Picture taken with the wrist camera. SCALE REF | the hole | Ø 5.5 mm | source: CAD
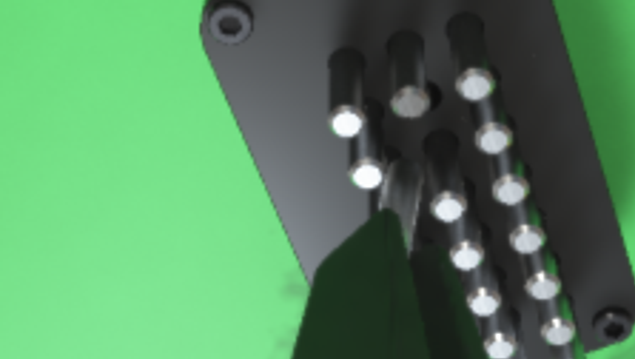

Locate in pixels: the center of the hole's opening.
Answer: (423, 96)
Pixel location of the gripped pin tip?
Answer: (405, 172)
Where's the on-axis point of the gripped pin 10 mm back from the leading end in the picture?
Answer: (398, 207)
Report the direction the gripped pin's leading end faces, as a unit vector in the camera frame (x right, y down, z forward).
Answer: [0.11, -0.24, 0.96]
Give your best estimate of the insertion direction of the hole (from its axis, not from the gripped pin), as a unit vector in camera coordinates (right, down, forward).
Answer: [-0.02, -0.41, 0.91]
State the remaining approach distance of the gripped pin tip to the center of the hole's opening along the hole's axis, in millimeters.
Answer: 14.0 mm
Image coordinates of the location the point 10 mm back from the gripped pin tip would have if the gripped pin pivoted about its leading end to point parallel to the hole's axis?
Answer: (409, 220)
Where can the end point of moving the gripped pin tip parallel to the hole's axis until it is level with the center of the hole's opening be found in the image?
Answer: (401, 114)
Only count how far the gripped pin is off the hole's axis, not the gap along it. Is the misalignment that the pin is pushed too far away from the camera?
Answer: Yes
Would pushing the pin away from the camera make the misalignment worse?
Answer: Yes
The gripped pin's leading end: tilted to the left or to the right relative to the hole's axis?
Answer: Right
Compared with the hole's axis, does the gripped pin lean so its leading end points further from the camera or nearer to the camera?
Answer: Further
